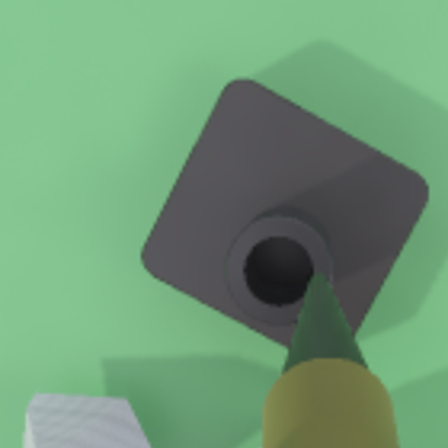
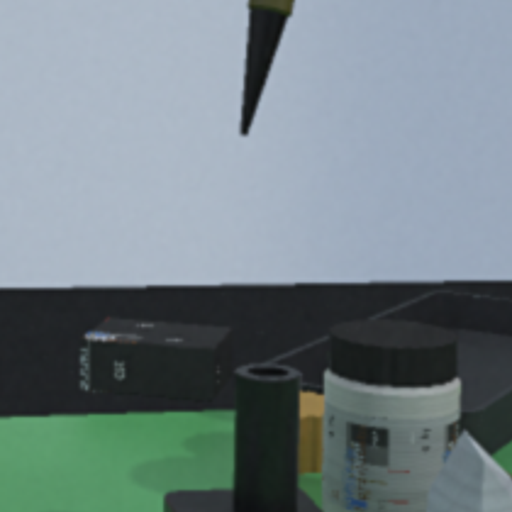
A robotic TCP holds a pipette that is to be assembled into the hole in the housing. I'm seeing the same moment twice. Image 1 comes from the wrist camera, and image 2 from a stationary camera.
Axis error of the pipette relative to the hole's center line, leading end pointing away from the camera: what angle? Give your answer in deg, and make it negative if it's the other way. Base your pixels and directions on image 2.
-12.3
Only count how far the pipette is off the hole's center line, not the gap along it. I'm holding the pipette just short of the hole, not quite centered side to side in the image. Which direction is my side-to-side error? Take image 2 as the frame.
Leftward.
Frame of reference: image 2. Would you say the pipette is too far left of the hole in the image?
Yes
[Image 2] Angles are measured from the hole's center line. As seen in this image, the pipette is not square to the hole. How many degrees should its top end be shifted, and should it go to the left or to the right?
10.2 degrees, to the left
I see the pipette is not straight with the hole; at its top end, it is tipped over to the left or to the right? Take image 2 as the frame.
It is tipped to the right.
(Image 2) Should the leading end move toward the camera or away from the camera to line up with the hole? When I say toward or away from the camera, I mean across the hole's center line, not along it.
toward
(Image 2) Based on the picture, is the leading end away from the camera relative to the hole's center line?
yes
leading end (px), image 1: (319, 282)
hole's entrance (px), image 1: (278, 271)
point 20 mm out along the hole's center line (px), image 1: (274, 283)
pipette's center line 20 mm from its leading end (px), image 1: (323, 348)
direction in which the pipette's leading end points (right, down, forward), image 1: [-0.06, -0.49, 0.87]
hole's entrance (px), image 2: (268, 371)
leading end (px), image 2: (243, 135)
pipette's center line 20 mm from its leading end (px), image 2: (257, 67)
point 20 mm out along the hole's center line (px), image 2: (269, 301)
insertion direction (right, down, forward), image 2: [-0.02, 1.00, 0.03]
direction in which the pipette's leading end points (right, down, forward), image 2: [-0.22, 0.96, -0.16]
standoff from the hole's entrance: 67.1 mm
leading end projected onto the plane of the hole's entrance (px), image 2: (238, 368)
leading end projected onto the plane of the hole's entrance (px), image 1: (321, 243)
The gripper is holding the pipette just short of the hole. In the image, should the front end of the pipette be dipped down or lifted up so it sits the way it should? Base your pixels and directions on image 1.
down
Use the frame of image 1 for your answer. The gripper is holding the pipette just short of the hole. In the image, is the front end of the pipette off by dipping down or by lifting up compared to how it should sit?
up
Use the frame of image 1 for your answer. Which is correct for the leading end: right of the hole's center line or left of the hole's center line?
right
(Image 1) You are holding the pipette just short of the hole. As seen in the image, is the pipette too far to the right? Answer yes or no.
Yes
